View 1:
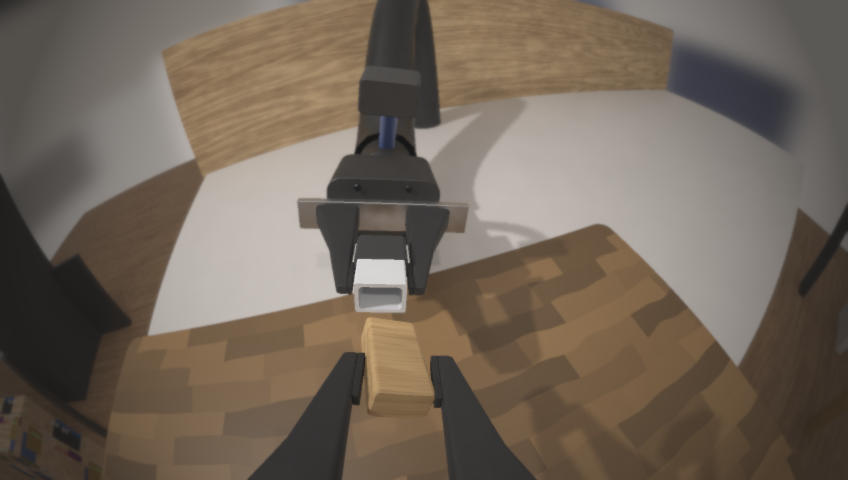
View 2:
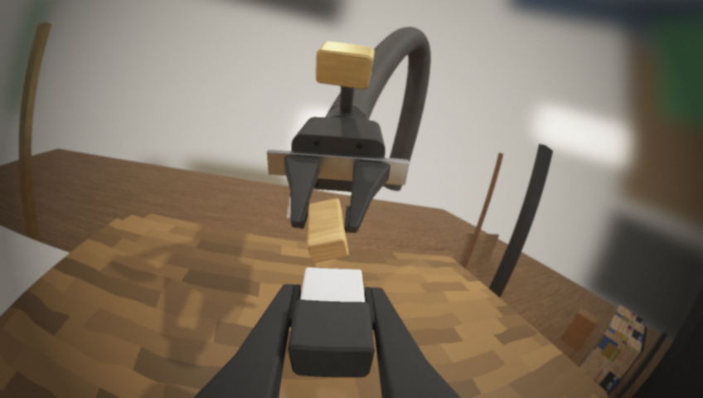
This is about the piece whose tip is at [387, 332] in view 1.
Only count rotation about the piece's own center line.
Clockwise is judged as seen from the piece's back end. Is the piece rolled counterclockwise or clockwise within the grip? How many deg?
clockwise, 13.8°

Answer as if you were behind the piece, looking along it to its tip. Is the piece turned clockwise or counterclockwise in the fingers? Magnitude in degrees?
clockwise, 13.8°

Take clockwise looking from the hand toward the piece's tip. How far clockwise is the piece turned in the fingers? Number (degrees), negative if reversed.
+13.8
